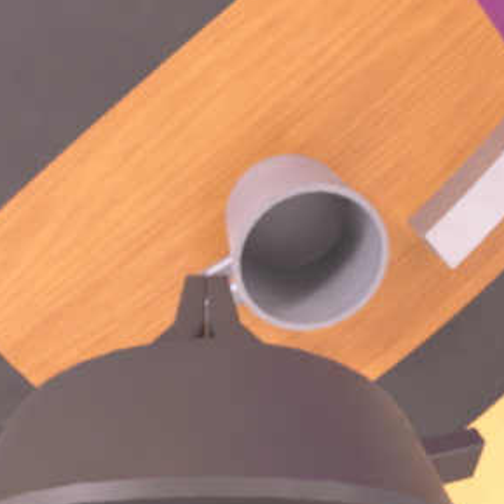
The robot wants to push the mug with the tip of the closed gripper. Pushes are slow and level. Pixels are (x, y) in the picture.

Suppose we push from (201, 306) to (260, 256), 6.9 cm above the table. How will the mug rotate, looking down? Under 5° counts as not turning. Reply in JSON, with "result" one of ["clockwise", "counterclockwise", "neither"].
{"result": "clockwise"}
